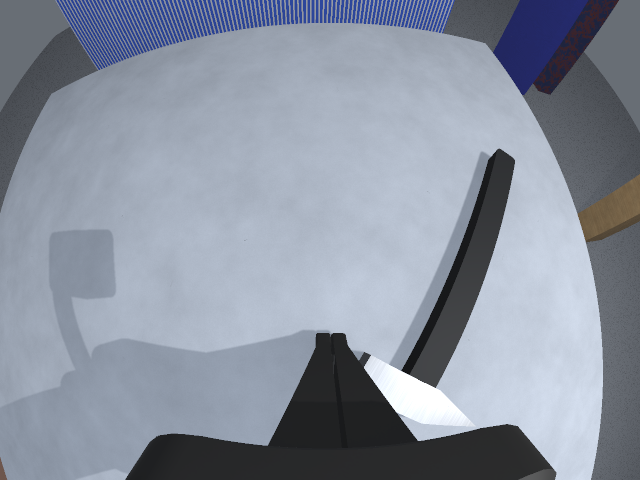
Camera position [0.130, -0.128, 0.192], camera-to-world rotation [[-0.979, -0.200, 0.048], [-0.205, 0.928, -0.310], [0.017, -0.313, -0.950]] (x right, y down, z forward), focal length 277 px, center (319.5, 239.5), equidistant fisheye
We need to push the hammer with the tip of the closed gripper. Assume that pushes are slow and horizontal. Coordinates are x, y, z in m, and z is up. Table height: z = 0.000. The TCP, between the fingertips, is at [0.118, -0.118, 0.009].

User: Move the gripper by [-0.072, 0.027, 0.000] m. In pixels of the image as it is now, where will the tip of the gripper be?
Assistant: [424, 399]

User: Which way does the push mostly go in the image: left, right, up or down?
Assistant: right

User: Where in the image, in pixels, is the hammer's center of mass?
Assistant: [418, 374]

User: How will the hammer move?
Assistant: It slides, and turns counterclockwise by about 40° (seen from above).
